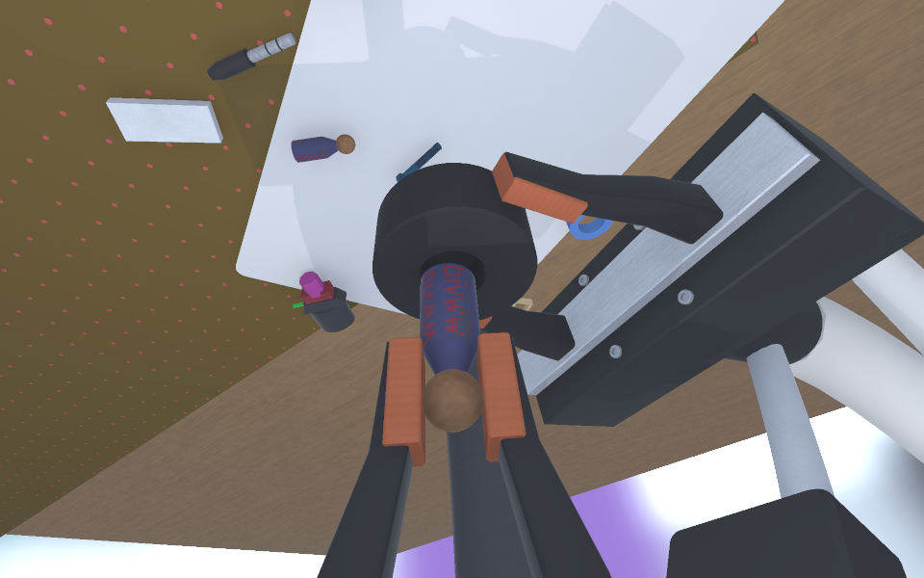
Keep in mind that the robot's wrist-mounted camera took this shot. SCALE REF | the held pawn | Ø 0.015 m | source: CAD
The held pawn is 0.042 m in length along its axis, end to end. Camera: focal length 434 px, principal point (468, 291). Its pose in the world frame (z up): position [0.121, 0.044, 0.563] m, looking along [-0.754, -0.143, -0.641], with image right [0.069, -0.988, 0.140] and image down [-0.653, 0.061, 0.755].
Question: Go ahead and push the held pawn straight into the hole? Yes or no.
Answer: Yes. It's lined up and straight, so push it straight in.
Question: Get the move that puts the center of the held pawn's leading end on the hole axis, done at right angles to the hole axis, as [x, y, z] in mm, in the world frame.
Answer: [-1.0, -1.5, 0.1]
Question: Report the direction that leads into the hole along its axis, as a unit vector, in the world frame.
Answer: [-0.02, -0.07, -1.00]
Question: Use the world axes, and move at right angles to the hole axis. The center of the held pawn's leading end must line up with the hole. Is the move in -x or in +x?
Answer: -x
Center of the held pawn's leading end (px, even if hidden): (447, 281)
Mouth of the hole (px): (452, 276)
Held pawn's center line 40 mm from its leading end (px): (453, 418)
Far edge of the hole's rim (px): (453, 298)
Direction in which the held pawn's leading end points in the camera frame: [-0.06, -0.74, 0.67]
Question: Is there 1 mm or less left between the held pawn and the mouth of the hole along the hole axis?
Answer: No
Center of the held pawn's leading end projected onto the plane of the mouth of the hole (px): (447, 273)
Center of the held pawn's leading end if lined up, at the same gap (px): (453, 284)
